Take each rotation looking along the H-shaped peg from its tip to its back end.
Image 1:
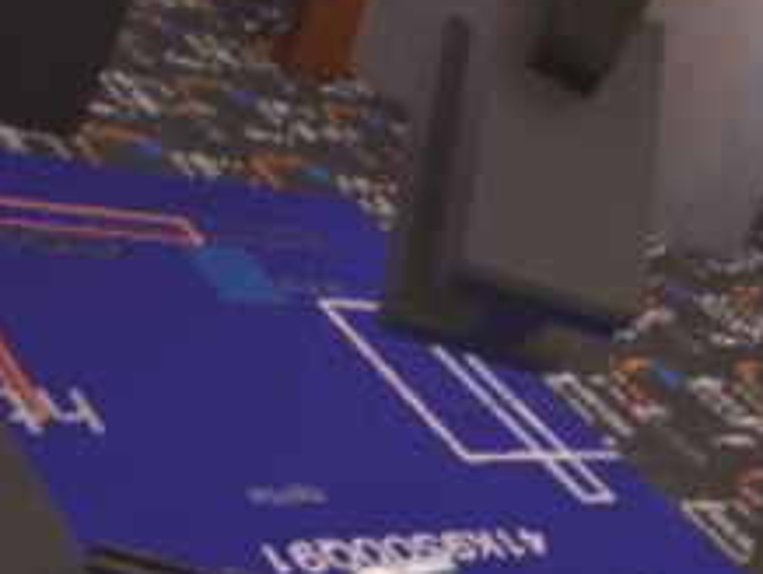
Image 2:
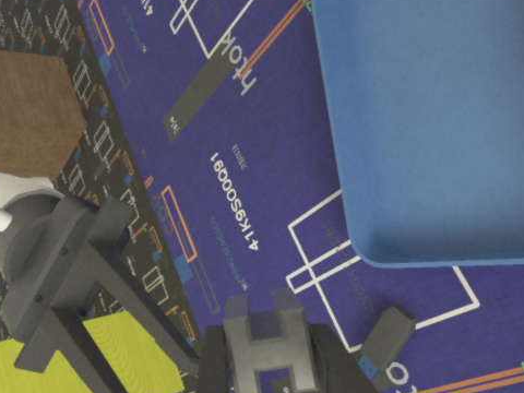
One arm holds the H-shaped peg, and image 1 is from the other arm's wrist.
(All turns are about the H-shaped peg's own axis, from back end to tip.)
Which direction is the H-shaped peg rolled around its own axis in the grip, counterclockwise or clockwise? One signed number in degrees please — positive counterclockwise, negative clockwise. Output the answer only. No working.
-8

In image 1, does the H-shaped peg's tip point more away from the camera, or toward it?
toward
